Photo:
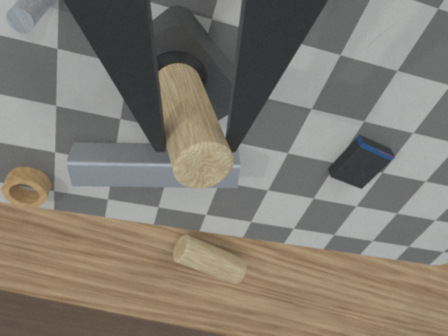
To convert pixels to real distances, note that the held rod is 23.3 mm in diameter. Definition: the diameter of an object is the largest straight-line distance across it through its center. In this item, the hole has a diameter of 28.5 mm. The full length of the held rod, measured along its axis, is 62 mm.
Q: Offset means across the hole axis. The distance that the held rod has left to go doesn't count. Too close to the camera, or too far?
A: Too close.
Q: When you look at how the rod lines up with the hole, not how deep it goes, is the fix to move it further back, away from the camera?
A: Yes
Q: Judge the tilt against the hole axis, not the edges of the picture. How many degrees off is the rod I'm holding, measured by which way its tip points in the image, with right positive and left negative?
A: -12°
